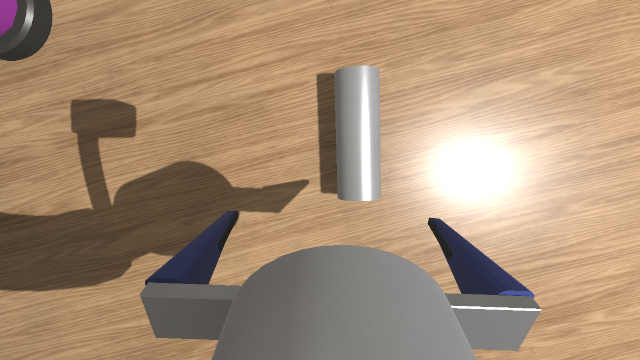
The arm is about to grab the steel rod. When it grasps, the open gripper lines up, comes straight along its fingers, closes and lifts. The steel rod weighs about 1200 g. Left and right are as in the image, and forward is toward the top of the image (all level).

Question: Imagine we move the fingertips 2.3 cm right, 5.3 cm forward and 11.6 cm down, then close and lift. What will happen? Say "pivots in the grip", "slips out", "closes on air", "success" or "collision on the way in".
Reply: success
